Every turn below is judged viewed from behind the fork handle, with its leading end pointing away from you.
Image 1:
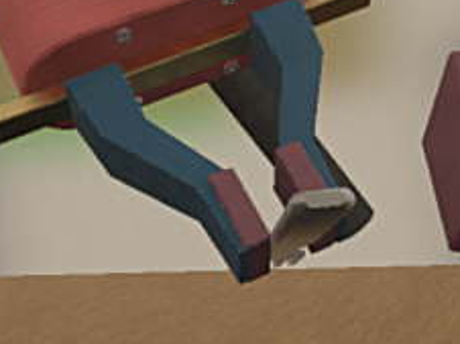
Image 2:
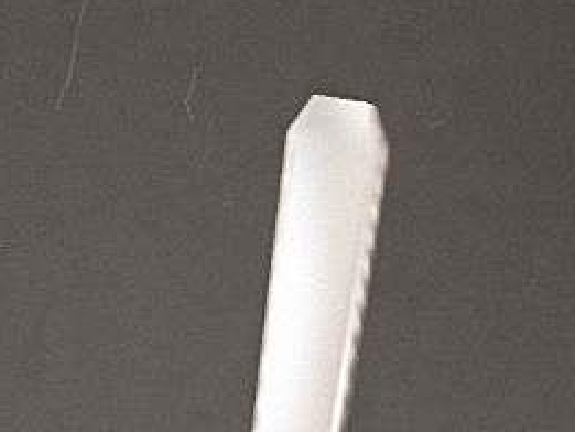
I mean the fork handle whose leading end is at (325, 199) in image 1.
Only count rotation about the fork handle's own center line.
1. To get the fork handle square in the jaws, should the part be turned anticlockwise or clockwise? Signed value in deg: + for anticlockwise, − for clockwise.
-18
